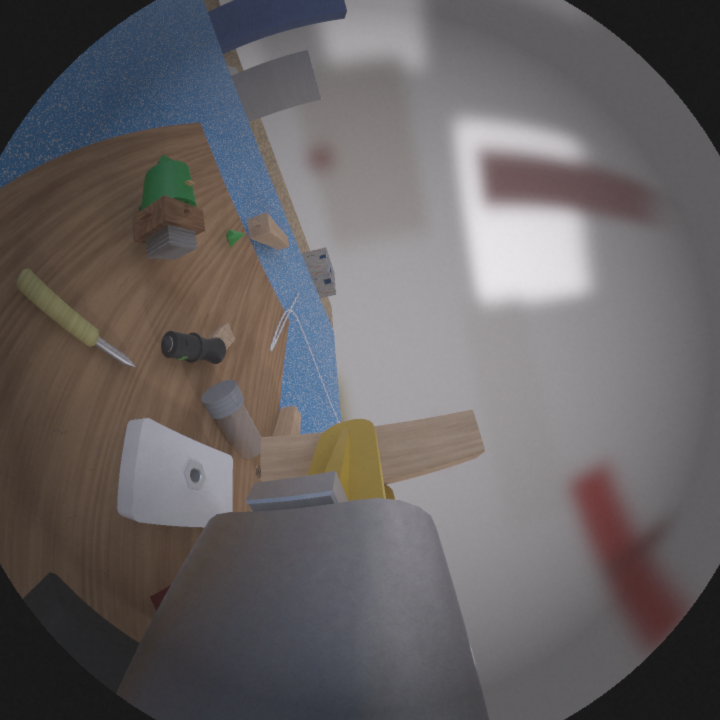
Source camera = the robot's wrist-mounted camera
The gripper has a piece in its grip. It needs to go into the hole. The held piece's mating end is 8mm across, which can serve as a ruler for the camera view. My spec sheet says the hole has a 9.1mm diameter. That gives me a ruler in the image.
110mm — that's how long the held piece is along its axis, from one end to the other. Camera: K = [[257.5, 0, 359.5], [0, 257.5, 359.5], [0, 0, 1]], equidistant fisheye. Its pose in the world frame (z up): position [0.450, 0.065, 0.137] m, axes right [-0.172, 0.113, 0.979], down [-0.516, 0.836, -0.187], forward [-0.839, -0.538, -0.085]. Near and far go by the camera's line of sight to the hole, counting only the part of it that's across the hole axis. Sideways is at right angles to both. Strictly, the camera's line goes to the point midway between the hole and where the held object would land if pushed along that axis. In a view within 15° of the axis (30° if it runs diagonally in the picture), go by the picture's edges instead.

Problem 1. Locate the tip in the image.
[258, 472]
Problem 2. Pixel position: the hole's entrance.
[195, 475]
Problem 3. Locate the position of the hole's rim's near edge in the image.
[190, 475]
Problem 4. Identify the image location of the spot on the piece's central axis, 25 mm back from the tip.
[301, 469]
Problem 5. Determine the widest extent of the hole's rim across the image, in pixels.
15
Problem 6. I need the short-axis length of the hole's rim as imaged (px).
10
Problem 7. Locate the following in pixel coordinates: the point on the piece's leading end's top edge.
[258, 465]
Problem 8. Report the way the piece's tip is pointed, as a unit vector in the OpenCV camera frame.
[-0.97, 0.22, 0.10]
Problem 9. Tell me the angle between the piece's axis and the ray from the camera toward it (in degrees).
58
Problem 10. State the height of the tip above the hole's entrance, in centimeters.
4.6
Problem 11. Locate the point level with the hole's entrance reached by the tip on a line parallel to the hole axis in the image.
[197, 472]
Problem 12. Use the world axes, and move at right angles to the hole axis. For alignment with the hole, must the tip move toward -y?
no
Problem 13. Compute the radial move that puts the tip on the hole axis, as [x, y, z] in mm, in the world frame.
[0.9, 2.0, 0.0]
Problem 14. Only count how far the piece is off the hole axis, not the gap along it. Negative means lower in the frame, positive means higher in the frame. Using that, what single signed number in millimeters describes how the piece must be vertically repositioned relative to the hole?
-2 mm
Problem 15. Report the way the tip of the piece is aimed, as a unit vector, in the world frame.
[-0.03, 0.02, -1.00]
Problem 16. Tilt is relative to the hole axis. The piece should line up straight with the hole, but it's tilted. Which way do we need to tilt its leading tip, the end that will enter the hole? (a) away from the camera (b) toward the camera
b
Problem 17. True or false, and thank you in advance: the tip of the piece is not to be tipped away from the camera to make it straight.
True
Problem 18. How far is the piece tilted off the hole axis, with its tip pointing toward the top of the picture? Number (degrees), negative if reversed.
-1
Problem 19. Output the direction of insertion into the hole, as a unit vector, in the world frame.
[0.00, 0.00, -1.00]
